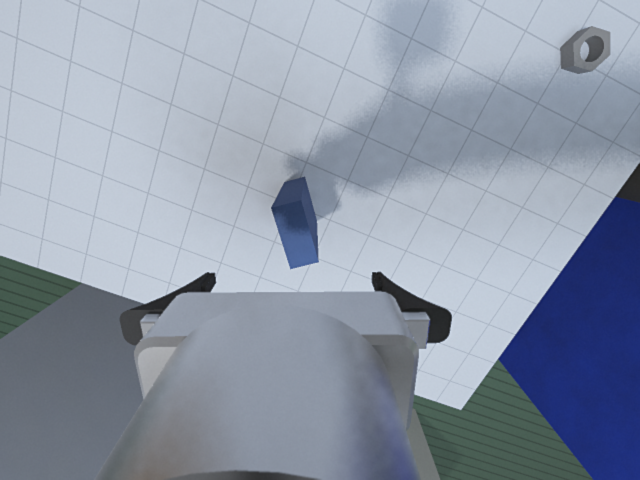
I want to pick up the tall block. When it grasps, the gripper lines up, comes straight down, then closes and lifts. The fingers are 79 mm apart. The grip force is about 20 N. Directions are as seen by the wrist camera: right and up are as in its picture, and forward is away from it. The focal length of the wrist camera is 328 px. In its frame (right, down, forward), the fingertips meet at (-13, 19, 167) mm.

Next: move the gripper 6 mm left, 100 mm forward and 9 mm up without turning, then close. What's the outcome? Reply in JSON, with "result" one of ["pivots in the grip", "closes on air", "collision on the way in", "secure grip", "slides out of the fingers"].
{"result": "secure grip"}

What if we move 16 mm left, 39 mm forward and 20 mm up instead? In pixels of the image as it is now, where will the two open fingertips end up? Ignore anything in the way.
(211, 239) and (336, 238)

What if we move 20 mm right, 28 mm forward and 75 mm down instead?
(264, 398) and (397, 396)

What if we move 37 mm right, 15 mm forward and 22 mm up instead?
(292, 234) and (433, 234)

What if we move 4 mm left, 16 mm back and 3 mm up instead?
(196, 274) and (367, 274)

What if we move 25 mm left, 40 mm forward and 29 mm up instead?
(196, 223) and (322, 223)

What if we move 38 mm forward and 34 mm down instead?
(235, 324) and (361, 323)

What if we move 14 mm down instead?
(216, 305) and (371, 304)

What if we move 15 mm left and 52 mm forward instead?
(219, 268) and (337, 268)
